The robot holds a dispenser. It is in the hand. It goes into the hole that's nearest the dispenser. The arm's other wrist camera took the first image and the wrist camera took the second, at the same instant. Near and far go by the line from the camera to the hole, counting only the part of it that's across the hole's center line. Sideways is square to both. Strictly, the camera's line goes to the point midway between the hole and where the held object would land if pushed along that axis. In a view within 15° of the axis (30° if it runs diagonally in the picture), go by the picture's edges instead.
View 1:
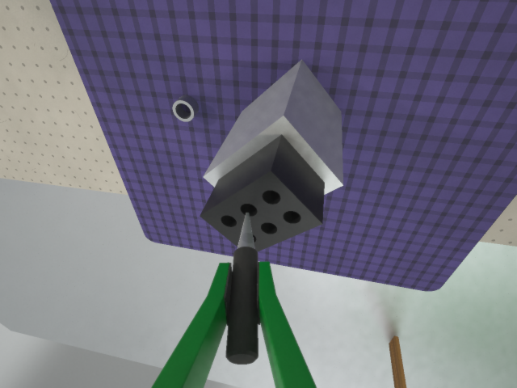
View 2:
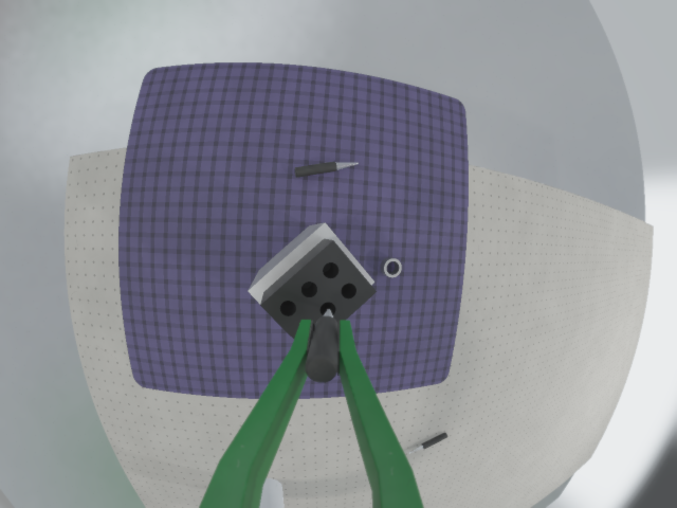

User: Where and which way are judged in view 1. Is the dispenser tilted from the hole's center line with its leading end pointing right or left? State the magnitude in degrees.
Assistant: 12° left
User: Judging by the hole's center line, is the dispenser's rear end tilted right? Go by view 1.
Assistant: Yes
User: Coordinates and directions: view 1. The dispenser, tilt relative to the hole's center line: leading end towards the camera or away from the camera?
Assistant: Away
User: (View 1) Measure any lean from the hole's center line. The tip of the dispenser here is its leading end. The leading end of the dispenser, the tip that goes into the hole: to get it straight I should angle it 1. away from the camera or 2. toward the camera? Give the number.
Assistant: 2
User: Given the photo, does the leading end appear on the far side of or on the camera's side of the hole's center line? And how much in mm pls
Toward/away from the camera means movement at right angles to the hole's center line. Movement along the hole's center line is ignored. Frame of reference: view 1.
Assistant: 0.3 mm to the far side
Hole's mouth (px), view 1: (248, 210)
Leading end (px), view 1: (247, 213)
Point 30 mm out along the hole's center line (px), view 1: (234, 250)
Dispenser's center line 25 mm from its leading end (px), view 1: (246, 247)
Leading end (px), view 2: (328, 310)
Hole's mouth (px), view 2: (327, 309)
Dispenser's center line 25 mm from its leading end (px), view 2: (327, 323)
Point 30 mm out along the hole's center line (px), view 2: (337, 325)
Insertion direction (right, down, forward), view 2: [-0.21, -0.08, 0.97]
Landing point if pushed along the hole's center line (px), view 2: (328, 309)
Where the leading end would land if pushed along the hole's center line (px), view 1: (248, 210)
